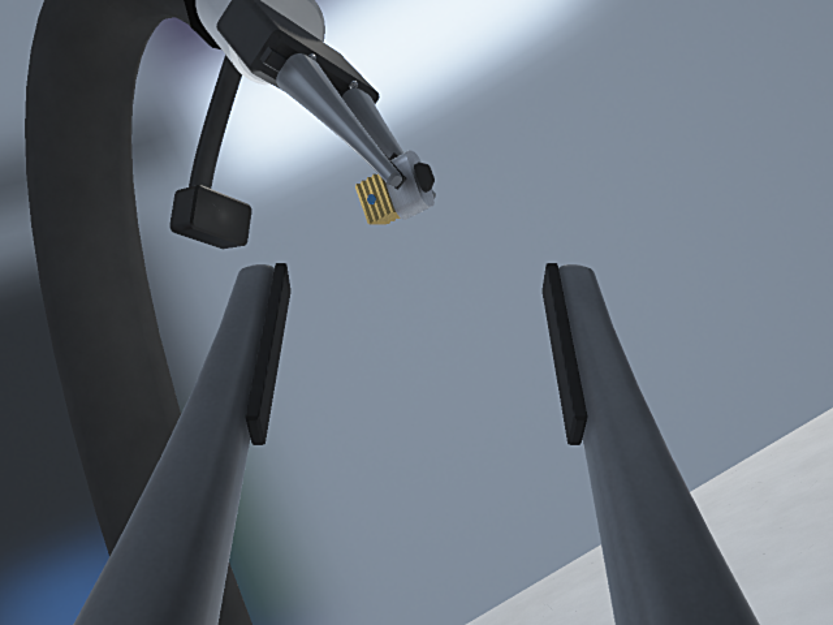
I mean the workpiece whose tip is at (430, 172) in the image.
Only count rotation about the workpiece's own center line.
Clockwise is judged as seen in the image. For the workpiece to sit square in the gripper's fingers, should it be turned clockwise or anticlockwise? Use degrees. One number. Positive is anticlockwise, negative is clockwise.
-19
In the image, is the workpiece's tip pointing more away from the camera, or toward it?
Toward
